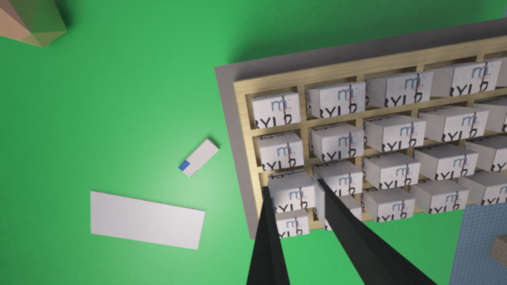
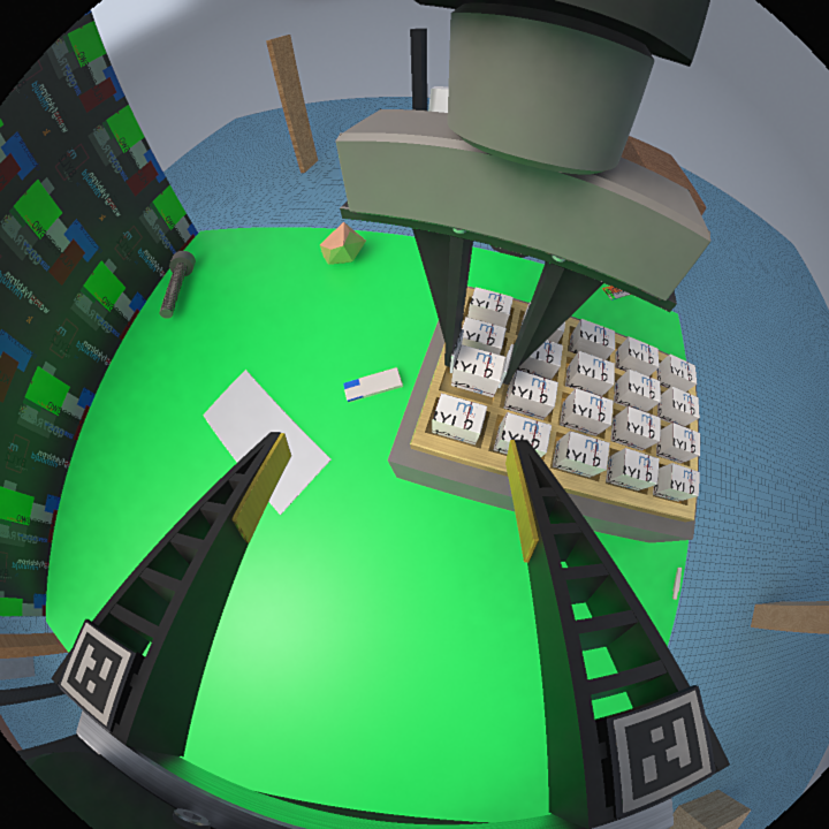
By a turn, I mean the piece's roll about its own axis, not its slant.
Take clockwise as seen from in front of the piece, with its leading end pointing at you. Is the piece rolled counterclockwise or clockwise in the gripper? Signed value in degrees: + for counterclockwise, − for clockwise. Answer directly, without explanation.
-1.9
